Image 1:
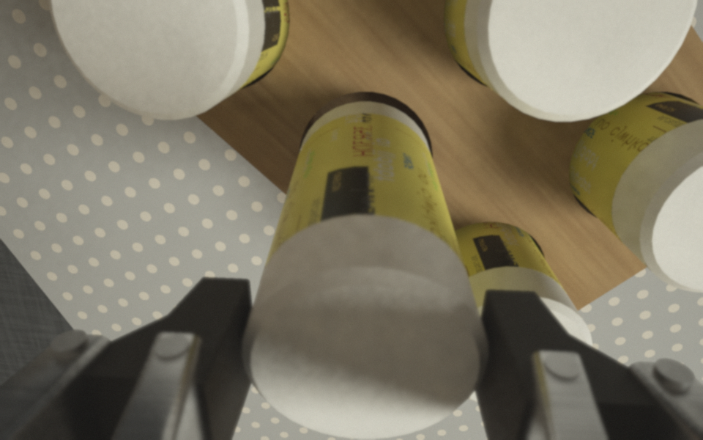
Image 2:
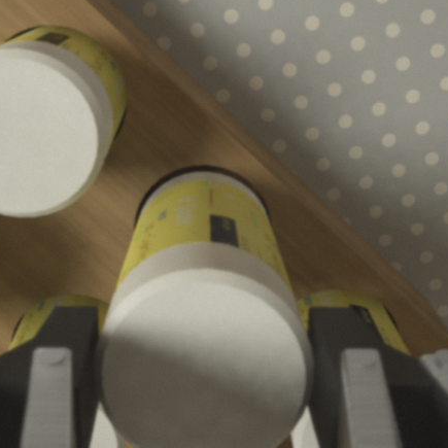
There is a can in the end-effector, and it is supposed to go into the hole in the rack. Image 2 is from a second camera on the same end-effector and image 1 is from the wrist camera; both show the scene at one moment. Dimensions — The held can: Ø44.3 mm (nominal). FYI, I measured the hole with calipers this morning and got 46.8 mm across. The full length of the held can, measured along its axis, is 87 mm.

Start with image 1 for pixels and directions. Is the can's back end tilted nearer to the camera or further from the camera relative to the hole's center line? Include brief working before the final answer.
Leading end at x=364, y=163
50 mm back along its center line: x=364, y=249
If it were straight, that would be at x=359, y=232
The difference has a component of 17.8 px further from the camera
At about 3.58 px/mm, that's 17.8 / 3.58 = 5.0 mm
Its back end leans asin(5.0 / 50) = 6° that way, so its leading end points nearer to the camera
Final answer: further
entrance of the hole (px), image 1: x=365, y=159
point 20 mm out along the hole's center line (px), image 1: x=363, y=180
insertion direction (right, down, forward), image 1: [0.05, -0.44, 0.89]
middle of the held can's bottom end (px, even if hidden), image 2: x=203, y=235
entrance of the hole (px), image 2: x=202, y=230
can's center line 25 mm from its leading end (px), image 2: x=203, y=262
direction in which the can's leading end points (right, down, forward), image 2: [0.03, -0.18, 0.98]
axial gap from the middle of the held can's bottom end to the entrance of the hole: 4.0 mm
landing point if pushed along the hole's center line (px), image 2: x=203, y=230
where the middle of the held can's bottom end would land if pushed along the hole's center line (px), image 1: x=364, y=159
